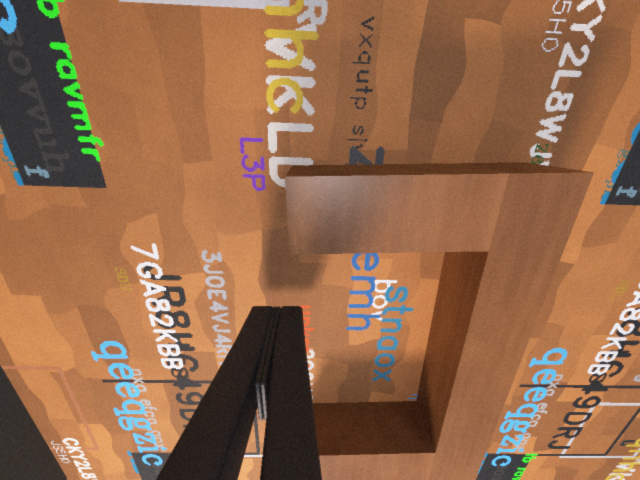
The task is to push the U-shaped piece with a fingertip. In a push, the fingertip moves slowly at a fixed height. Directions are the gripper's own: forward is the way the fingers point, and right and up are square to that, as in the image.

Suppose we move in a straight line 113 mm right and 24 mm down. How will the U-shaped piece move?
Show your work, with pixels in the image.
The push goes from (277, 321) to (505, 361).
In the image, it goes mostly right.
The center of mass is at (425, 347).
The push's line passes through the center of mass.
Pushing right, through the center of mass, slides it with almost no turn.
Answer: It slides along with almost no turn.

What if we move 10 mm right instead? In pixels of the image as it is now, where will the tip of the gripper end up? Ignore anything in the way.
(299, 321)

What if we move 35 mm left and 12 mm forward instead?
(209, 305)

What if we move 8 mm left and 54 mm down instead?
(267, 402)

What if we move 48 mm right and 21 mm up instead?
(388, 282)

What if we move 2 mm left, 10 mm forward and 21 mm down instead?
(278, 340)
